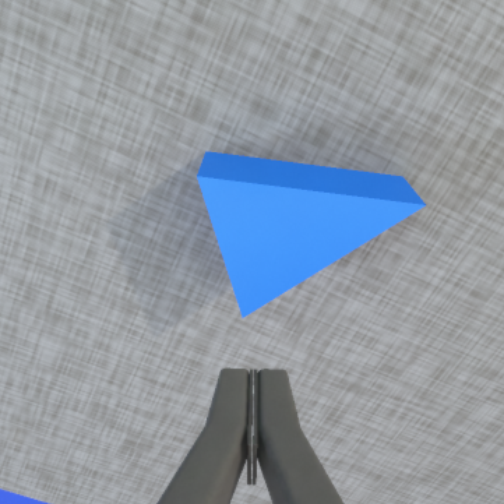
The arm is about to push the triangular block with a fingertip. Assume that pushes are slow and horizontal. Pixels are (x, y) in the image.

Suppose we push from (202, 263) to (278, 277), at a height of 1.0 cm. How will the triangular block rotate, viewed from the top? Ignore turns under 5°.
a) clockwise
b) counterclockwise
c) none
b

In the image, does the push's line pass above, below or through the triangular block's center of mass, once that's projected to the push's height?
Below it
